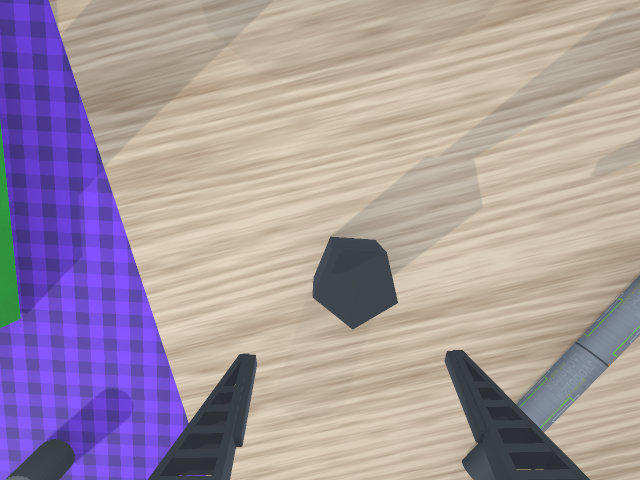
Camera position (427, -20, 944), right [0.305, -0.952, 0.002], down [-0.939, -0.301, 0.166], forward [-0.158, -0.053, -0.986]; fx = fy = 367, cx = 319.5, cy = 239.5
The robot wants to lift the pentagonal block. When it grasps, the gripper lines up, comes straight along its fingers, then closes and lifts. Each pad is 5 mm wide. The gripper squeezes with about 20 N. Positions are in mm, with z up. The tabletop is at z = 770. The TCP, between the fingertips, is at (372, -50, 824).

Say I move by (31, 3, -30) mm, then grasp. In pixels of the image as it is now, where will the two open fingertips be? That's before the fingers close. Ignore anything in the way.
(282, 255) and (440, 252)

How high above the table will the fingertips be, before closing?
23 mm

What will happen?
It's held firmly, and lifts cleanly.
